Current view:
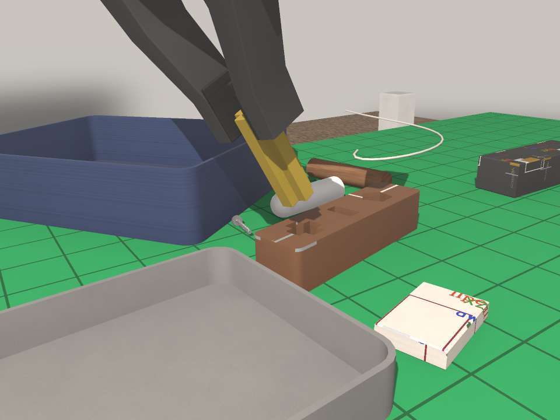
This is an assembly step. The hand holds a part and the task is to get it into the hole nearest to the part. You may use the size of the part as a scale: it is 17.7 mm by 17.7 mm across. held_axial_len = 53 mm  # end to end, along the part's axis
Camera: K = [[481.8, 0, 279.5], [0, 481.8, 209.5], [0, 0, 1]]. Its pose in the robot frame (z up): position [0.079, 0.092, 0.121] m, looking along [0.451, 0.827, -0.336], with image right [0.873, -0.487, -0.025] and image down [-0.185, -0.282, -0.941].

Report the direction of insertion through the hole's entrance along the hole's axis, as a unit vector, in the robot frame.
[0.00, 0.00, -1.00]

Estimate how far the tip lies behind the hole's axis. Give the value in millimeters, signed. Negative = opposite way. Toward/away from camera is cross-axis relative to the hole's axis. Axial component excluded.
2.8

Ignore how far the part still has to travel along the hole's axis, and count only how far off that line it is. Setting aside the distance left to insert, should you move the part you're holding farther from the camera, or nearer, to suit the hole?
Nearer

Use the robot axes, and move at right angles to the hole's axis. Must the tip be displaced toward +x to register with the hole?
yes

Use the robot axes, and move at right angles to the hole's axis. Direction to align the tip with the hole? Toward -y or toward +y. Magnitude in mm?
4.1 mm -y

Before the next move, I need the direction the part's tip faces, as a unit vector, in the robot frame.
[0.46, -0.04, -0.89]

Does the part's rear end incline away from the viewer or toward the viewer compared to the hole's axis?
toward

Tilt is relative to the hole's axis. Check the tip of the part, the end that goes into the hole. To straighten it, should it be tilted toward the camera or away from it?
Toward the camera

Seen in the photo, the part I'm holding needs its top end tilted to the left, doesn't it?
No

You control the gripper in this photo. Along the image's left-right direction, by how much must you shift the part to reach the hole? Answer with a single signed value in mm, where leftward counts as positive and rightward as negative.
-3.2 mm

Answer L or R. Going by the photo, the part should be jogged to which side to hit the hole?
R
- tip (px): [297, 196]
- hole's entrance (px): [304, 227]
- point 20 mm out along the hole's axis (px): [304, 191]
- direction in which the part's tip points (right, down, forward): [0.44, 0.76, 0.48]
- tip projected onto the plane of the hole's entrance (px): [298, 226]
